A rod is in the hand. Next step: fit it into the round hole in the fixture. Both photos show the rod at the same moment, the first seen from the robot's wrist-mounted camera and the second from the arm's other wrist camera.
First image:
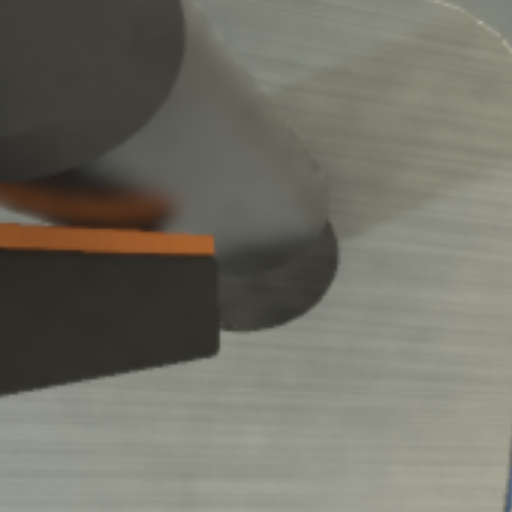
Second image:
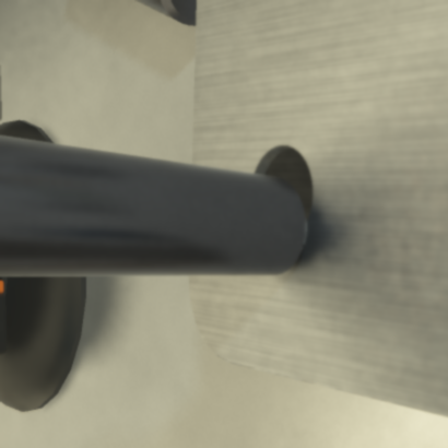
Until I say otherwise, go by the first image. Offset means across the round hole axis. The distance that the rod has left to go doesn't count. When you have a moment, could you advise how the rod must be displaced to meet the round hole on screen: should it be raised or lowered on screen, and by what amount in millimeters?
Lowered, 6 mm

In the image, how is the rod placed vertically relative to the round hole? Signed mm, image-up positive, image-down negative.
+6 mm

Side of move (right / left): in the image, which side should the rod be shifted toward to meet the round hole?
Right

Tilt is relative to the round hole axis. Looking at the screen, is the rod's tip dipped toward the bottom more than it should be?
Yes

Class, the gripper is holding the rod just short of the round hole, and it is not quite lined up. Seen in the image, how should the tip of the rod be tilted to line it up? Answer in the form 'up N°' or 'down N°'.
up 2°

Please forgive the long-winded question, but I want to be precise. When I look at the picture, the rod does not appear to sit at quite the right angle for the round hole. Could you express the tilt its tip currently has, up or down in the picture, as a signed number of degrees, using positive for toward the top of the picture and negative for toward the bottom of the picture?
-2°
